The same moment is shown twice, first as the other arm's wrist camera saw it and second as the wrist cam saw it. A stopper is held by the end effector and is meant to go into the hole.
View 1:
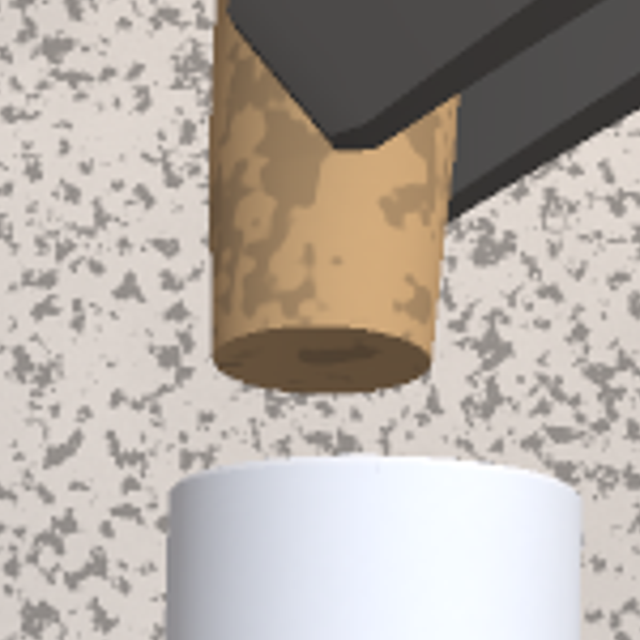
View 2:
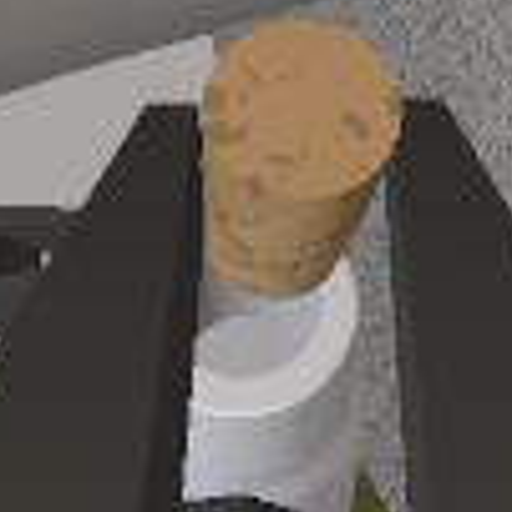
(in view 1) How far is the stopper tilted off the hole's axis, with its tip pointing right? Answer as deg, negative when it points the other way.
0
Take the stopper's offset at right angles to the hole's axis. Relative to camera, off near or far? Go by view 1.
Far
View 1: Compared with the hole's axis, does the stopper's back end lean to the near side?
no
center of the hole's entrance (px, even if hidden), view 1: [375, 491]
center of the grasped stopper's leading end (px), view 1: [322, 362]
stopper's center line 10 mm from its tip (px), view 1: [329, 190]
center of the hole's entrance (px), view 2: [241, 302]
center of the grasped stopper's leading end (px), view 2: [274, 236]
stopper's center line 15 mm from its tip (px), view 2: [289, 166]
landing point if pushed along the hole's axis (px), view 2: [275, 265]
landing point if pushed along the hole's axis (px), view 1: [317, 501]
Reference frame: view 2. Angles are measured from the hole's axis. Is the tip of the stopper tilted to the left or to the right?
The tip is tilted to the left.
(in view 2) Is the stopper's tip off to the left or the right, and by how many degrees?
The left, 5°
